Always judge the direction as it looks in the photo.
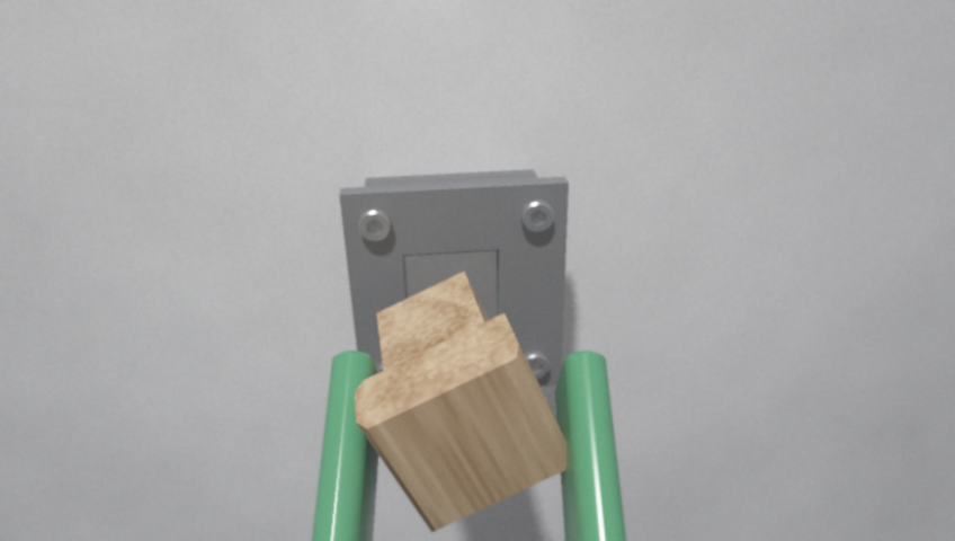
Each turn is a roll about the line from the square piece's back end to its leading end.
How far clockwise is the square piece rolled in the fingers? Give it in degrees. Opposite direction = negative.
-24
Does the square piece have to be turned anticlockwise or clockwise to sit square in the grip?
Clockwise
